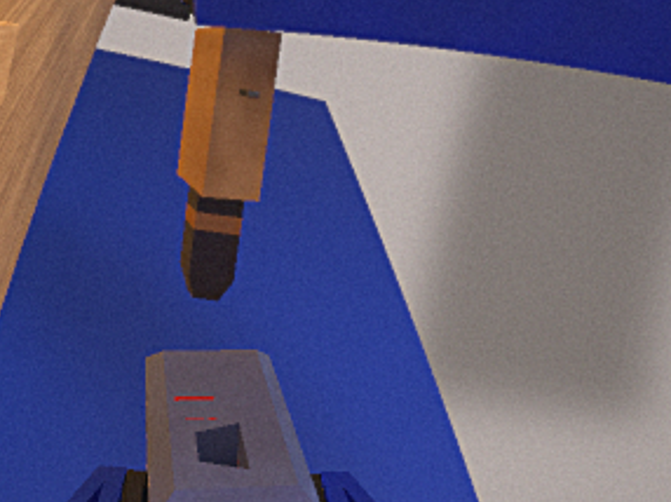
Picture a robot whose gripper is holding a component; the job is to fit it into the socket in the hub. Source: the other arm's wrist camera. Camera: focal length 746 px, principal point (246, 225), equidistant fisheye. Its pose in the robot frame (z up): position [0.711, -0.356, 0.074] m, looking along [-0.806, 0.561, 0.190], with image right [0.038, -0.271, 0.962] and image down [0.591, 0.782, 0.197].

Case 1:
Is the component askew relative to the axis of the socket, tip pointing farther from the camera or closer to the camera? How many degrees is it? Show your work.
If it were straight, the component would be seen about 66° from end-on
It's seen about 73° from end-on
Its rear end leans 73 - 66 = 7° farther from the camera, so its tip points closer to the camera
So: Closer, 7°

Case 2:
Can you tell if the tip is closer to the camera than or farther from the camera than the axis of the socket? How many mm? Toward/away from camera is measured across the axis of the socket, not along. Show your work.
Tip at (201, 293), socket at (220, 445)
Gap along the axis ≈ 11.8 mm
Pushed straight in, it lands at (198, 422)
Its miss has a component of 22.6 px farther from the camera
Scale that way ≈ 6.91 px/mm
Offset = 22.6 / 6.91 = 3.3 mm
So: Farther, 3.3 mm

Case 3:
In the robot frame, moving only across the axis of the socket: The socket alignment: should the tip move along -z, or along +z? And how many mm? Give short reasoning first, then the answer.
Move right ≈ 1.9 mm, along [0.03, -0.22, 0.98]
Move farther from the camera ≈ -3.3 mm, along [-0.95, 0.29, 0.09]
z: 1.9 × 0.98 + -3.3 × 0.09 = 1.6 mm
So: +z, 1.6 mm

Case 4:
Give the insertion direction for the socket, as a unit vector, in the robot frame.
[0.30, 0.93, 0.20]

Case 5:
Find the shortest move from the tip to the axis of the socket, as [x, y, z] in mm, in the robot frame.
[3.2, -1.4, 1.5]

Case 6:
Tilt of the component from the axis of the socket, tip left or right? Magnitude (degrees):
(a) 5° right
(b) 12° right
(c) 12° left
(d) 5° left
d

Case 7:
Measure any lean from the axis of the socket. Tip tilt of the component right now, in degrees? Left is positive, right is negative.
+5°

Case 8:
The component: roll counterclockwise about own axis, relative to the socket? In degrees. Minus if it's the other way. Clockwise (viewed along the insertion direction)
7

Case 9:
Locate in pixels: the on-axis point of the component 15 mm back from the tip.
(226, 97)

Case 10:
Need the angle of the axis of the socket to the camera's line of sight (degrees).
54°

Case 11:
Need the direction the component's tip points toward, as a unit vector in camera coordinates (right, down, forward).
[-0.13, 0.97, 0.19]
